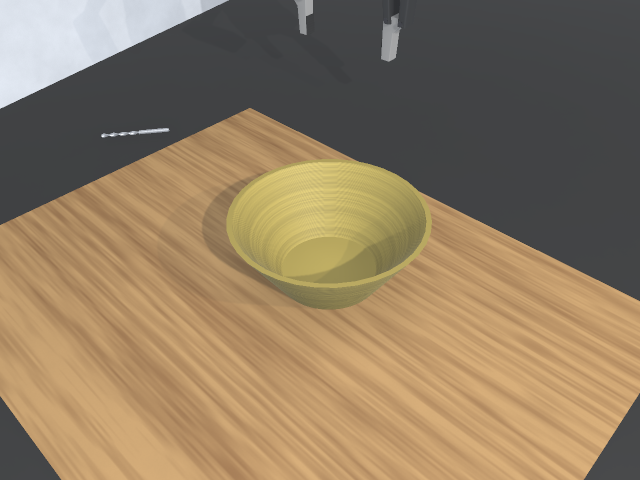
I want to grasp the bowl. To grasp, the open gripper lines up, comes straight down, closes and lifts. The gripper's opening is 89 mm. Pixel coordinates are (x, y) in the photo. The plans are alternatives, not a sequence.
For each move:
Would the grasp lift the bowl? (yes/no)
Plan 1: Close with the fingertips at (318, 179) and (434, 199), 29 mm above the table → no
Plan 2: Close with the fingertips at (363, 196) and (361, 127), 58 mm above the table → no
